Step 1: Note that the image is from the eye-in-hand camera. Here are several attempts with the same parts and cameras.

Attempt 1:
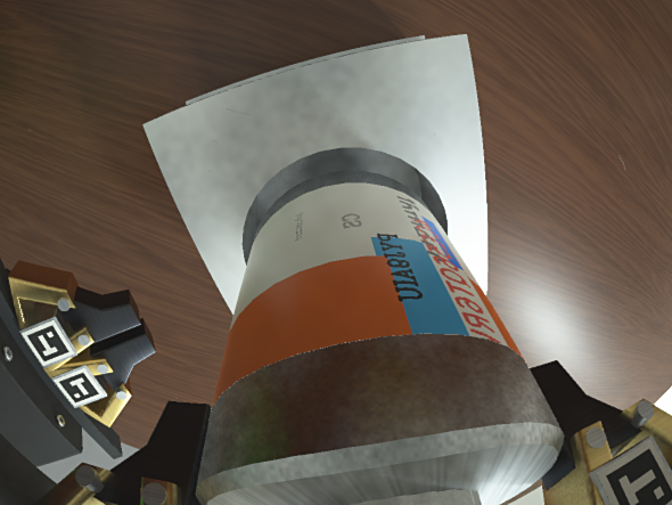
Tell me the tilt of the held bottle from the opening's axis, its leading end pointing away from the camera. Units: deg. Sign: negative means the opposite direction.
0

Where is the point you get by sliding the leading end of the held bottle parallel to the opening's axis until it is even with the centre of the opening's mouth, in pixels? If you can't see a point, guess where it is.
(347, 257)

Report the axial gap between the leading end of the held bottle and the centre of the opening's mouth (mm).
0.2 mm

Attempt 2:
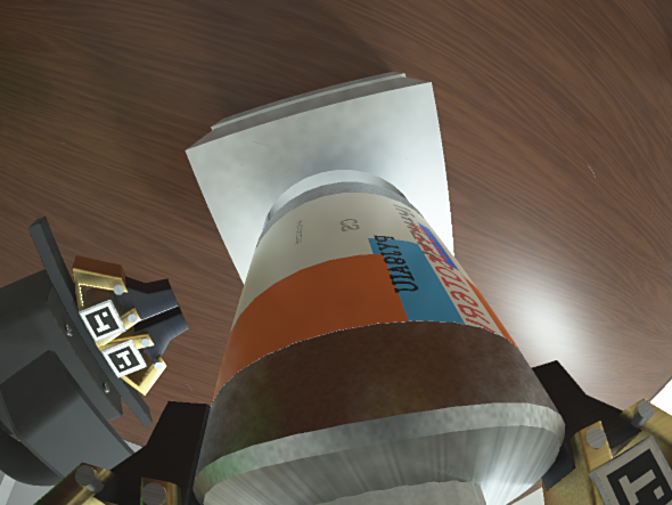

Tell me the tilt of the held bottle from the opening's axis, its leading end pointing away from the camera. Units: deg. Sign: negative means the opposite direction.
3

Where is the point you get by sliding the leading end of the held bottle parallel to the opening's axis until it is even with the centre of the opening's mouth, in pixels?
(339, 227)

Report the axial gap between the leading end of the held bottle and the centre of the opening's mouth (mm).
31.7 mm

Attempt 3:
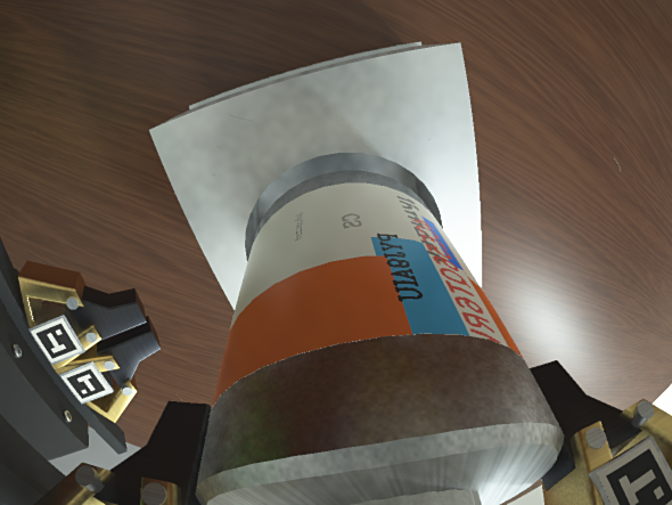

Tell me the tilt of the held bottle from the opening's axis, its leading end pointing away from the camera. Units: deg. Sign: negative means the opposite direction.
0

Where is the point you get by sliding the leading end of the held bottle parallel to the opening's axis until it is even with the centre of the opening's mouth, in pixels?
(346, 251)

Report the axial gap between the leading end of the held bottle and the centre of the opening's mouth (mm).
4.3 mm

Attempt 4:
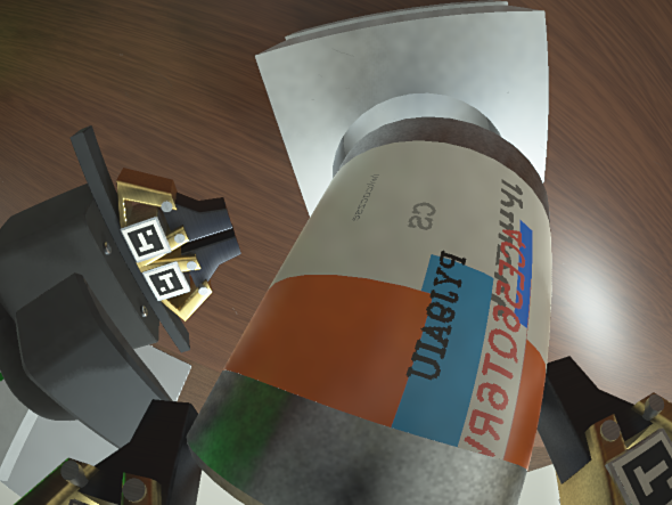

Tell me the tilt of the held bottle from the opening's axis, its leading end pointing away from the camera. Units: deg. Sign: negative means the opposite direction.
-8

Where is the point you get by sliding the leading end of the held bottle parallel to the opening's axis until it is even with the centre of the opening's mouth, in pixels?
(432, 159)

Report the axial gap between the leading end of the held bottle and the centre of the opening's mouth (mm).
32.1 mm

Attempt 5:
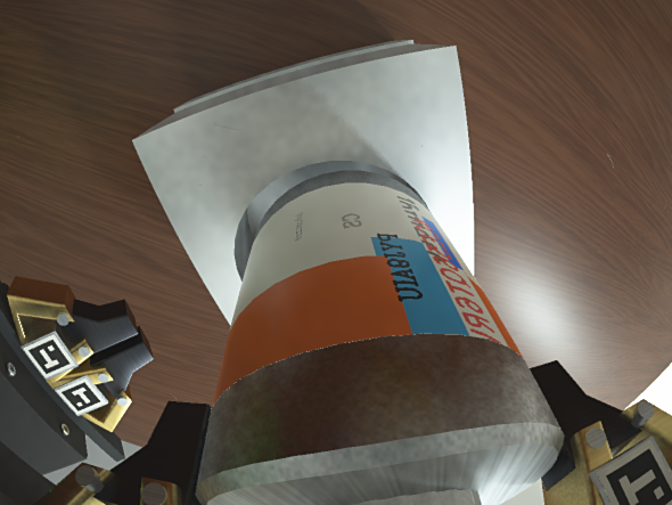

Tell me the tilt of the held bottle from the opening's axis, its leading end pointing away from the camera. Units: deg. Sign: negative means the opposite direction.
2

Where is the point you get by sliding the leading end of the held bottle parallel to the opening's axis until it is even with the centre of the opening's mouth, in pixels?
(346, 255)

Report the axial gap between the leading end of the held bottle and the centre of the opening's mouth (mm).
1.6 mm

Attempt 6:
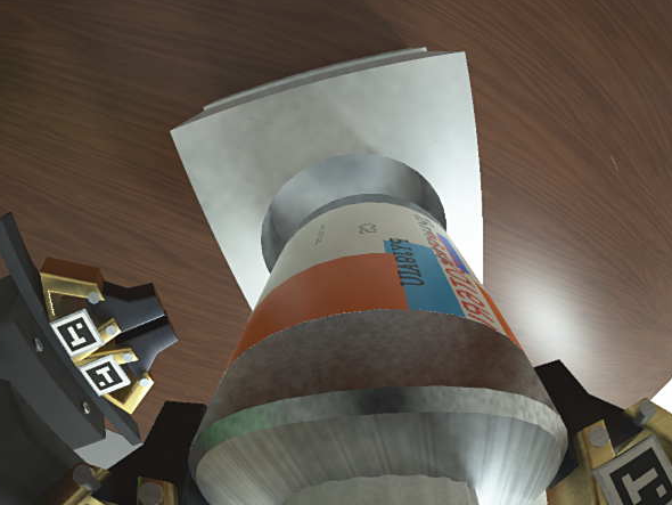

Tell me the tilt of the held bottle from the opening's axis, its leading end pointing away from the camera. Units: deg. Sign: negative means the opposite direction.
10

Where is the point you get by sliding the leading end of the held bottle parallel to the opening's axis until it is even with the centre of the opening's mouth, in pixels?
(364, 260)

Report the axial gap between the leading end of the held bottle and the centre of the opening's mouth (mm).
12.9 mm

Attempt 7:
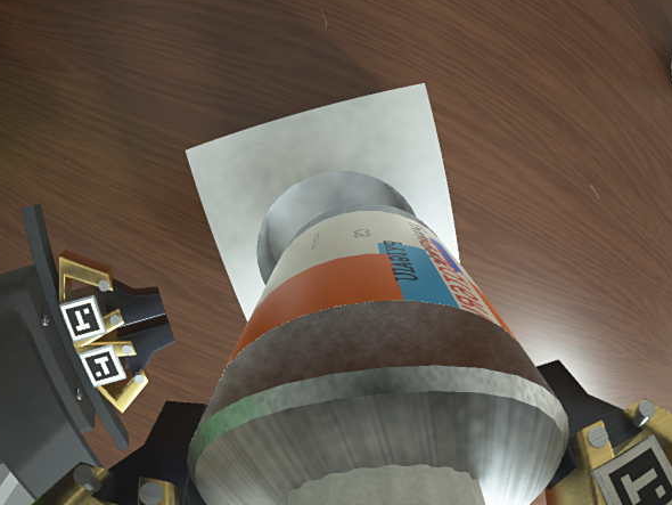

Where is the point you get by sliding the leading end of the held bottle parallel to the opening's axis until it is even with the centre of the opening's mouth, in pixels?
(357, 264)

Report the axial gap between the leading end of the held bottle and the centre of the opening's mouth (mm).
24.6 mm

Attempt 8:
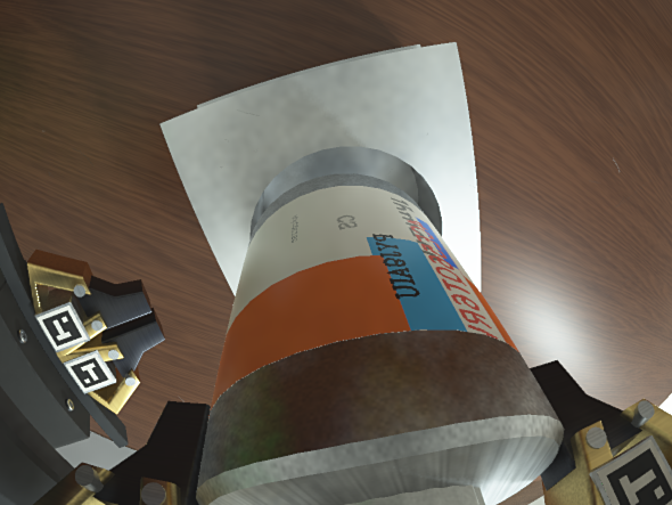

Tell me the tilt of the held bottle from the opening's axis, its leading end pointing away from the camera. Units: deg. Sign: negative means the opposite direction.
-1

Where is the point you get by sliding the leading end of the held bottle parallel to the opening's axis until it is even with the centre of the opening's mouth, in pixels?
(340, 248)

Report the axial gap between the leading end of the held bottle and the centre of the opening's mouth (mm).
8.8 mm
